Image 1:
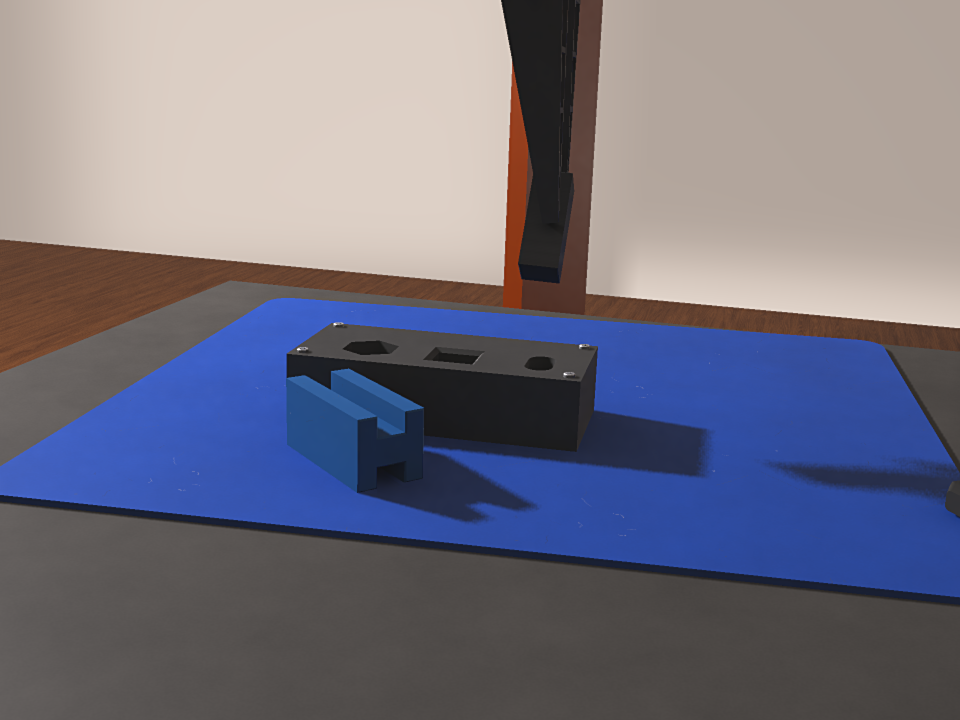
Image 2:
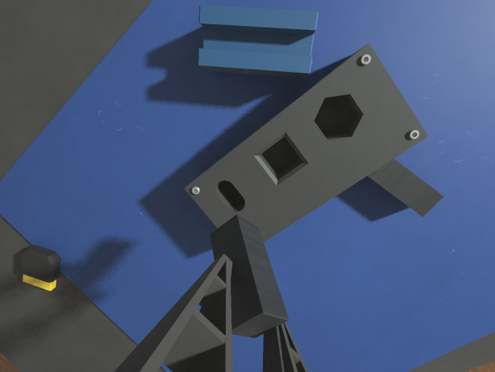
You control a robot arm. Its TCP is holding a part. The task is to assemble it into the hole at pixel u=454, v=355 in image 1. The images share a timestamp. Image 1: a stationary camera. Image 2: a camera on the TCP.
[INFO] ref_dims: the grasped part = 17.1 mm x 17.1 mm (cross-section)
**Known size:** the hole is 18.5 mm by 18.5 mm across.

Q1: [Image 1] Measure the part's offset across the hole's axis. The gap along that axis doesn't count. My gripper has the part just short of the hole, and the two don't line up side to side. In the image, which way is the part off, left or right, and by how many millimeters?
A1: Right, 35.3 mm

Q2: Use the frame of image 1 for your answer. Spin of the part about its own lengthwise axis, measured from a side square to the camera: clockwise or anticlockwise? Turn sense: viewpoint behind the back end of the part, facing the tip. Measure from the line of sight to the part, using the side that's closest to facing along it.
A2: clockwise

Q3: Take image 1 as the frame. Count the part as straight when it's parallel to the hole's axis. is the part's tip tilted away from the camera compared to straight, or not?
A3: no

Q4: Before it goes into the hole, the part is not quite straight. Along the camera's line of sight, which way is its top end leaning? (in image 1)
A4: Away from the camera

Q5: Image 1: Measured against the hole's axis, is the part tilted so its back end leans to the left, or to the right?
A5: right

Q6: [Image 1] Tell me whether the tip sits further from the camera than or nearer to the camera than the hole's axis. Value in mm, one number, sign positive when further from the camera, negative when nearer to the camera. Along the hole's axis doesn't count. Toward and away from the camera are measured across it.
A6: 2.0

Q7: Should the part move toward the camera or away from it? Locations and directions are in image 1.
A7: toward
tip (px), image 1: [538, 274]
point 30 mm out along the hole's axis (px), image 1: [456, 288]
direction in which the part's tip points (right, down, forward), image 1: [-0.17, 0.94, -0.29]
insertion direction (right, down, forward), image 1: [-0.03, 0.96, 0.27]
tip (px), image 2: [234, 230]
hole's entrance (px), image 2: [281, 159]
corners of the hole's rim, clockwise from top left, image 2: [258, 156], [284, 136], [303, 162], [277, 181]
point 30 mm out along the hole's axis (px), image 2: [281, 171]
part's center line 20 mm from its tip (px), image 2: [243, 266]
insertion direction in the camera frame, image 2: [0.11, -0.28, 0.95]
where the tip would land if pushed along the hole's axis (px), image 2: [244, 203]
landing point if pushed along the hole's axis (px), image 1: [535, 357]

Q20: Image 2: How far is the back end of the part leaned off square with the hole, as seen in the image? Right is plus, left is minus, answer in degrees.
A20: 24°
